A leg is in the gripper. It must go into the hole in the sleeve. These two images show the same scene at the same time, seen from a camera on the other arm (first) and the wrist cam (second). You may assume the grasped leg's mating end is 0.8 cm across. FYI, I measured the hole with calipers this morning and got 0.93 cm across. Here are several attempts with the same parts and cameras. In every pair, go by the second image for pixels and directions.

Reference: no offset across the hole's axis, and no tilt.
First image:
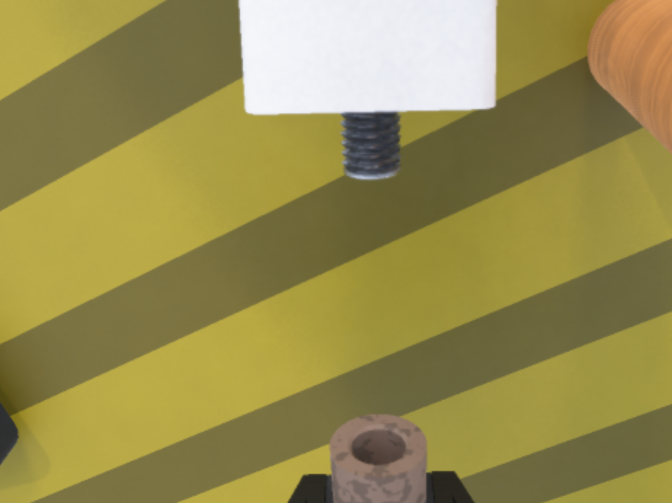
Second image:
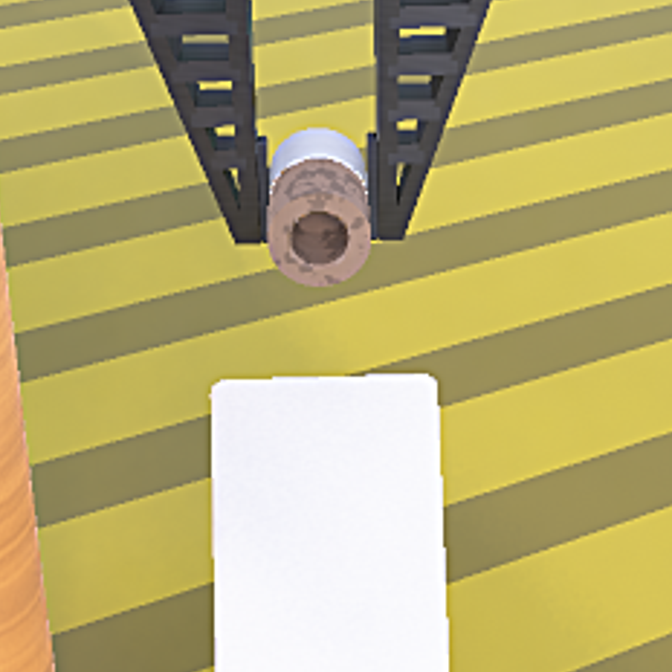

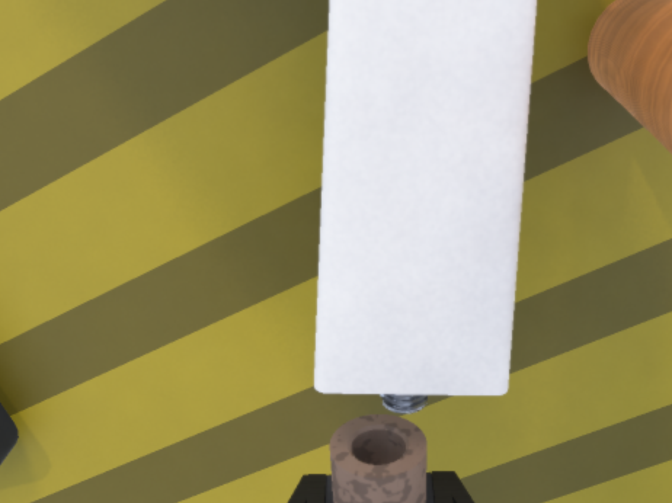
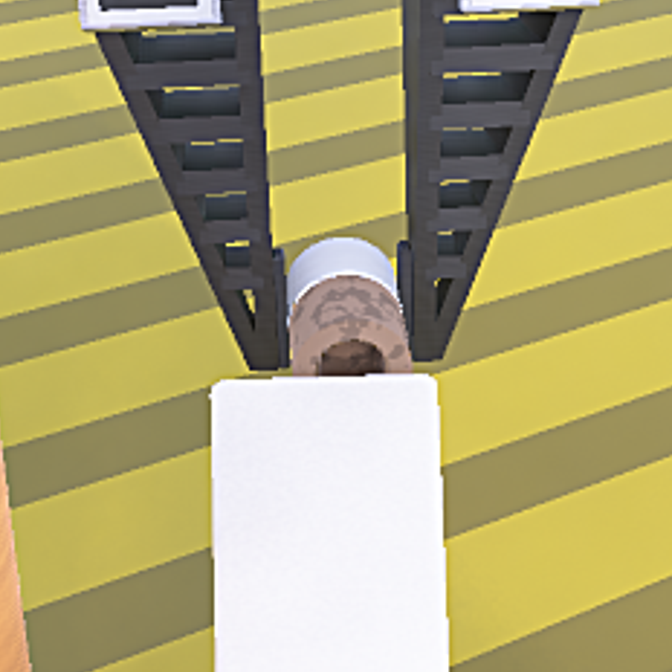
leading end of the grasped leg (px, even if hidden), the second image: (324, 416)
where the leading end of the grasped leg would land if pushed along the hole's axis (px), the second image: (321, 383)
